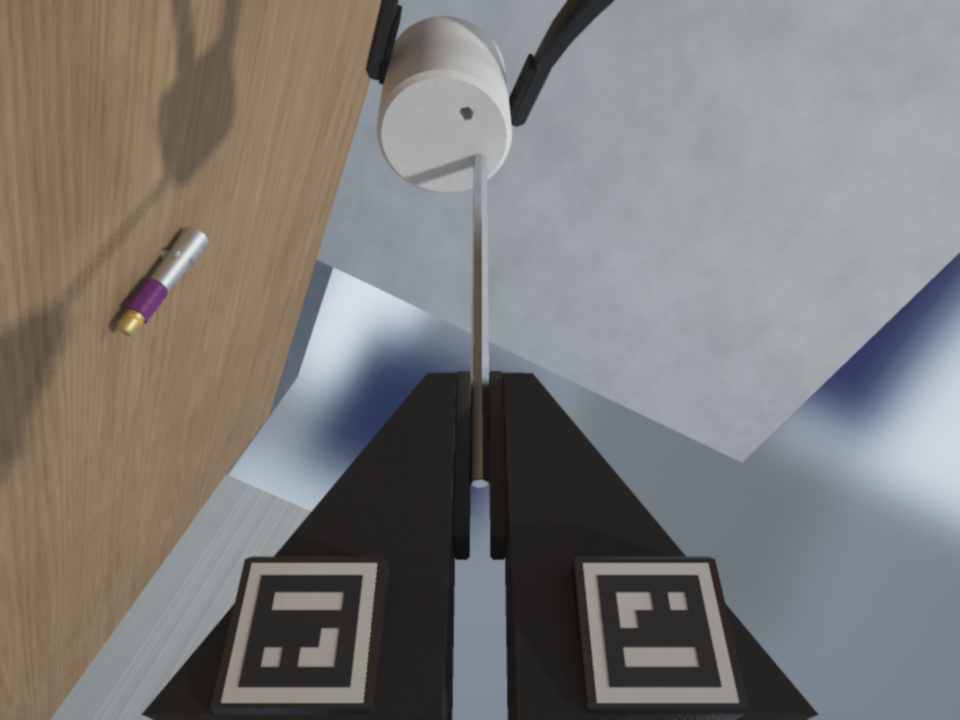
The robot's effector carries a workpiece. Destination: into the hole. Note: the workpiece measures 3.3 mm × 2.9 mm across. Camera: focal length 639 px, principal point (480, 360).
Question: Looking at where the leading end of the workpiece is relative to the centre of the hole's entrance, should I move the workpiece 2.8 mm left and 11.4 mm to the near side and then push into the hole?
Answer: Not yet. Swing the workpiece's back end 2° to the near side, pivoting on its tip. Twist it 7° clockwise, as seen from its back end. Then make that move, and slide it straight in.
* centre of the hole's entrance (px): (466, 113)
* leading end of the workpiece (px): (479, 159)
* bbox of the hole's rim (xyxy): [458, 106, 473, 120]
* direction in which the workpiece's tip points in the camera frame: [0.00, -0.79, 0.61]
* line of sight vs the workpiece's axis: 35°
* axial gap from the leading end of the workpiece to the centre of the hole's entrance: 0.2 mm
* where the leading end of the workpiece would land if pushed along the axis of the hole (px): (479, 158)
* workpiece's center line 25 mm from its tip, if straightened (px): (483, 225)
